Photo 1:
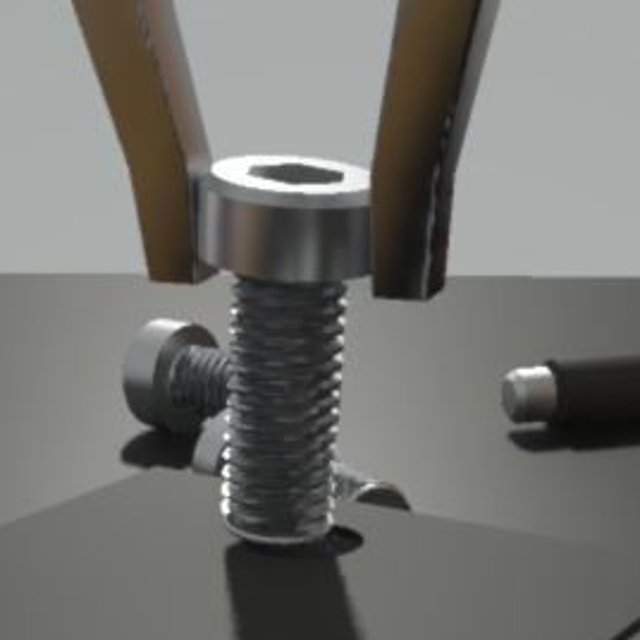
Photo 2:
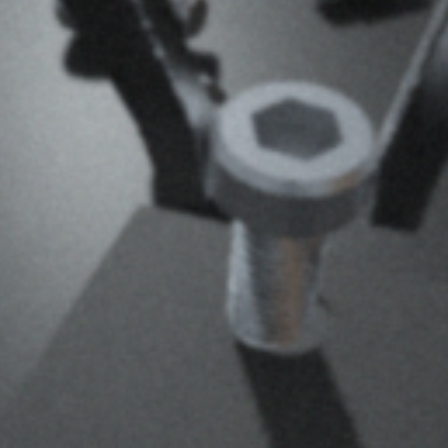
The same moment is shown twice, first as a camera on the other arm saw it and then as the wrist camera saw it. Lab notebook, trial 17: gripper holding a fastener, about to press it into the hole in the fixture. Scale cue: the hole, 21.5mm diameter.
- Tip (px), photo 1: (277, 526)
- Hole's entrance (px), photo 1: (304, 540)
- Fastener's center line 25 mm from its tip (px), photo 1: (284, 391)
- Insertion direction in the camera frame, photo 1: [0.00, 0.92, 0.40]
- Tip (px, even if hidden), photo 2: (269, 316)
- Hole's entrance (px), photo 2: (288, 318)
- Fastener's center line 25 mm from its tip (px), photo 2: (278, 251)
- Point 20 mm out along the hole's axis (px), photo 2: (289, 264)
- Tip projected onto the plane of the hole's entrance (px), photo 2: (269, 323)
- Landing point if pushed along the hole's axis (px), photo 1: (277, 541)
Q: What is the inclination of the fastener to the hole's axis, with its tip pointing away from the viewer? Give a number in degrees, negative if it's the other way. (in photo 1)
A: 5
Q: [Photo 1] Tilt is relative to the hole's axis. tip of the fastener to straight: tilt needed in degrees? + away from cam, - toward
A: -5°
